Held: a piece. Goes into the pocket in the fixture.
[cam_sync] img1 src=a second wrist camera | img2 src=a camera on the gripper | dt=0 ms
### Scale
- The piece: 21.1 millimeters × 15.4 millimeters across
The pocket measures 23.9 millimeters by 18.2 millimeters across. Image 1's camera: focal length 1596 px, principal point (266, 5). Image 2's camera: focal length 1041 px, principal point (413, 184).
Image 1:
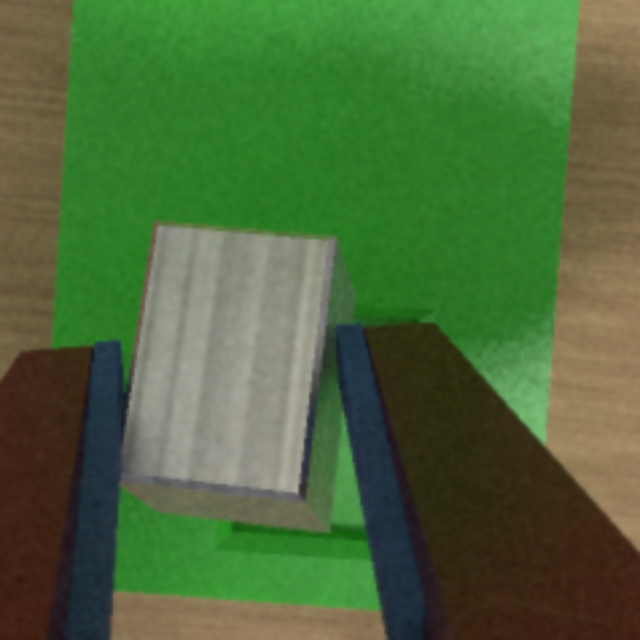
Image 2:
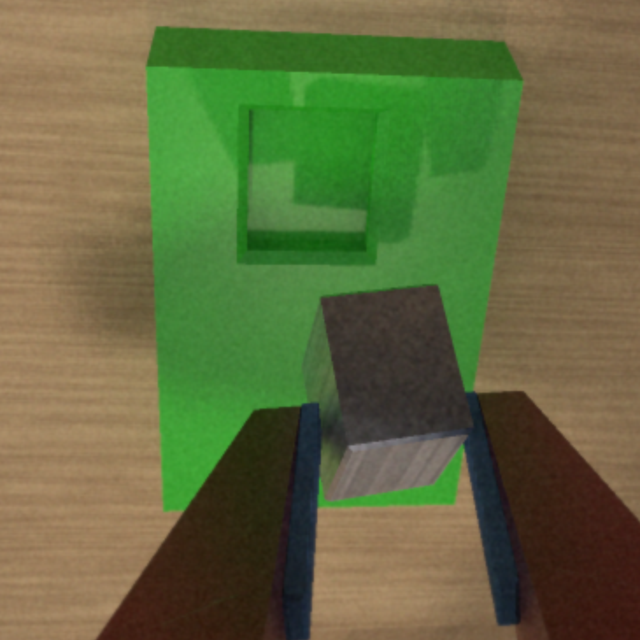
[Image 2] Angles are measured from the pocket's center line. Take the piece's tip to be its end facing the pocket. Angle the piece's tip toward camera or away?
away
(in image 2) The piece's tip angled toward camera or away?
toward
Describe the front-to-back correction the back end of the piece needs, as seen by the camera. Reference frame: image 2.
Leaning toward the camera
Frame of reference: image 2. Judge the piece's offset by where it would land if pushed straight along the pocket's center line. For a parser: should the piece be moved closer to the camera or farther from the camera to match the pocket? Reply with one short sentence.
It should be moved closer to the camera.
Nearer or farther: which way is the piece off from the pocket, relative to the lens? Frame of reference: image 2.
Farther
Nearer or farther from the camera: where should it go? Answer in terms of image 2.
nearer
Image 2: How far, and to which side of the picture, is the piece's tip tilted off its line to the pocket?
5° to the left
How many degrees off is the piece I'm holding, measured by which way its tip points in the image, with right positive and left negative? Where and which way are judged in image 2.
-5°
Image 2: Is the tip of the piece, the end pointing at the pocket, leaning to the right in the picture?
No
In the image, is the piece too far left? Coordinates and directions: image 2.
No
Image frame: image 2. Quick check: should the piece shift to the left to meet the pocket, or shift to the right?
It should shift to the left.
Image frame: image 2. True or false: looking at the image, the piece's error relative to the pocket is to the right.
True
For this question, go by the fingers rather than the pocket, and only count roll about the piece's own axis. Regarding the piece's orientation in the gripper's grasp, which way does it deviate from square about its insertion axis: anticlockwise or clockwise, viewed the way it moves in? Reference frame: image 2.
Clockwise
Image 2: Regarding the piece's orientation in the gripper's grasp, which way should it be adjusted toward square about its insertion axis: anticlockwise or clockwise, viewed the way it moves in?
Anticlockwise
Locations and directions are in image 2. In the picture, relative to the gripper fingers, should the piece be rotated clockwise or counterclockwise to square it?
It should be rotated counterclockwise.
